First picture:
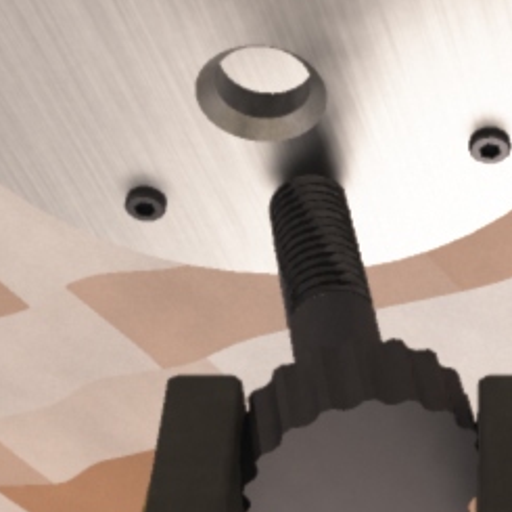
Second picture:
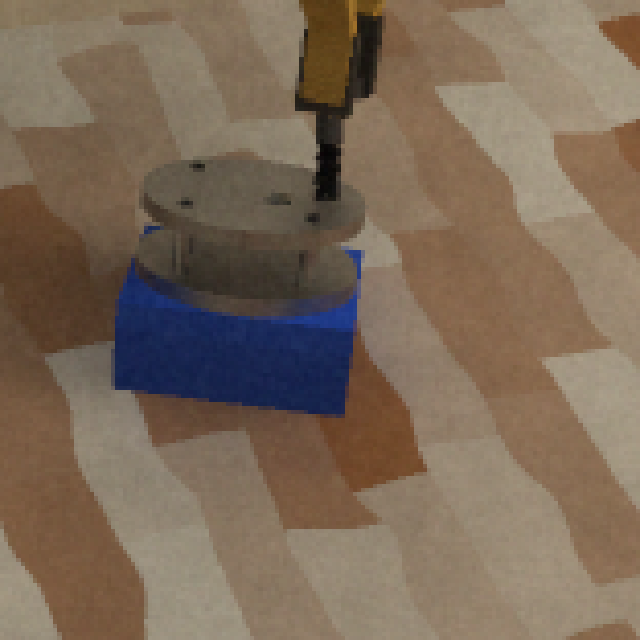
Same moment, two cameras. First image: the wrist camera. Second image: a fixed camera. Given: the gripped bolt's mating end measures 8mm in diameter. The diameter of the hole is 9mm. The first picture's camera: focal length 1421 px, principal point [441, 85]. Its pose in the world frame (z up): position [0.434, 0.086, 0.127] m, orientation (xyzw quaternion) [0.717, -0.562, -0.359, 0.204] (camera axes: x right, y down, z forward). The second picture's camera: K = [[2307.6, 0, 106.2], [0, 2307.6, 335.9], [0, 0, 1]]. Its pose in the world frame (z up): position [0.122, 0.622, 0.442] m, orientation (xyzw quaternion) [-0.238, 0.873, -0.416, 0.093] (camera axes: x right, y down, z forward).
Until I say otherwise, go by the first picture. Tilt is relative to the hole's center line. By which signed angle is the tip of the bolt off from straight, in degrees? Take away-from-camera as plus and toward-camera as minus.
+10°
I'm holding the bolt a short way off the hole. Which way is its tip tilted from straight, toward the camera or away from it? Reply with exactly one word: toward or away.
away
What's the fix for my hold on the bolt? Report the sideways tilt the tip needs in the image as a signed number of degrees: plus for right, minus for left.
10°
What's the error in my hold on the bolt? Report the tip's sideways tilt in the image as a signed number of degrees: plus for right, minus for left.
-10°
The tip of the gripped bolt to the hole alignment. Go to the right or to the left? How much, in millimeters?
5.5 mm left
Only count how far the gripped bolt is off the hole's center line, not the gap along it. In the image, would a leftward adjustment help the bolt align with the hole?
Yes
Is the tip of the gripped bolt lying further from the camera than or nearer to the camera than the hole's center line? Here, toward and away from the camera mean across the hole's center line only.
further
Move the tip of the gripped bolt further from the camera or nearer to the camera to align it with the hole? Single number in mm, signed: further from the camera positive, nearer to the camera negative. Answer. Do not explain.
-12.9
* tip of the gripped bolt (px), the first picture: [307, 204]
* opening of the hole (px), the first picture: [261, 94]
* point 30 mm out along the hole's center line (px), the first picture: [224, 361]
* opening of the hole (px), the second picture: [279, 198]
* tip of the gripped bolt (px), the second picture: [327, 200]
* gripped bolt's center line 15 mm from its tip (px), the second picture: [328, 149]
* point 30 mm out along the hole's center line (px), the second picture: [290, 100]
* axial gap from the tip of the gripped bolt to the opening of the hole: 1.1 mm
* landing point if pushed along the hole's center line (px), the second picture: [326, 204]
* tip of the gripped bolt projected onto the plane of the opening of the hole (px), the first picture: [308, 196]
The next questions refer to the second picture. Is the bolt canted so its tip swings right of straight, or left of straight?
Right
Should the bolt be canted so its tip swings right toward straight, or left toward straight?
Left
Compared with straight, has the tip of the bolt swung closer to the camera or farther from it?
closer
